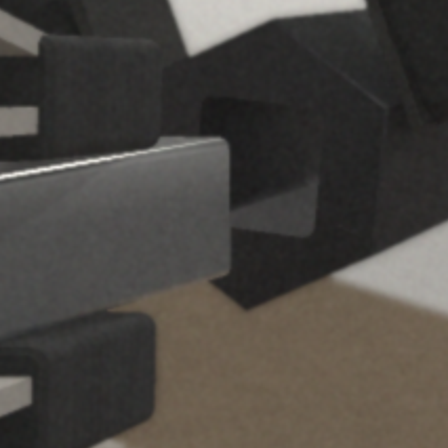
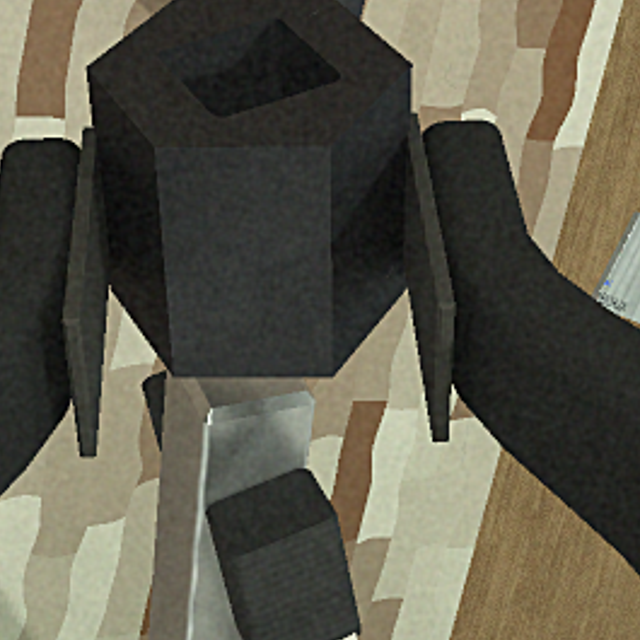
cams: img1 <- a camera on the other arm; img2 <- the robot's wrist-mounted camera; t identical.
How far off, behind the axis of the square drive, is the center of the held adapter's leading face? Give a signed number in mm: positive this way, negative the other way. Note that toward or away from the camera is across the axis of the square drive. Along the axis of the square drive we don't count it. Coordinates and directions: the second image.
-2
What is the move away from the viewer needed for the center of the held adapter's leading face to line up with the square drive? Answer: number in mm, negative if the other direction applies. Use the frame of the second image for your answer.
2
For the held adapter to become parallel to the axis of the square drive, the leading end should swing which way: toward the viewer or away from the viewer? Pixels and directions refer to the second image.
toward
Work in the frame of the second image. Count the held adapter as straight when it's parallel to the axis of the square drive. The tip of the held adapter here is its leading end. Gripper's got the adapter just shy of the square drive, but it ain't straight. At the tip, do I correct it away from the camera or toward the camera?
Toward
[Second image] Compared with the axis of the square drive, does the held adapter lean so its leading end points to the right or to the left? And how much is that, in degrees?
6° right
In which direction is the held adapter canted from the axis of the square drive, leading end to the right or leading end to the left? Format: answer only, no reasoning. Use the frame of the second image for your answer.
right
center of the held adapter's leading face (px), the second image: (258, 291)
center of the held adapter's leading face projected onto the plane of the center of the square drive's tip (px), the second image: (249, 379)
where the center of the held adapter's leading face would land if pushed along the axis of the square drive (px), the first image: (179, 181)
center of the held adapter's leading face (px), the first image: (257, 166)
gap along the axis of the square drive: 11 mm
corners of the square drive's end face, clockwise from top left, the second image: (177, 345), (269, 329), (307, 390), (211, 409)
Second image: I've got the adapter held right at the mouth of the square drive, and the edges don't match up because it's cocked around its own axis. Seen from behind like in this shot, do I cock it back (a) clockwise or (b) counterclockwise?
a
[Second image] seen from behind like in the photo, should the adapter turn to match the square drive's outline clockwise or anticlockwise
clockwise
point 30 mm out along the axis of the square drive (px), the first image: (362, 162)
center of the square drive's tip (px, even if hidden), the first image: (178, 203)
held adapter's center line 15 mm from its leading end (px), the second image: (252, 171)
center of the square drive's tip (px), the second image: (241, 368)
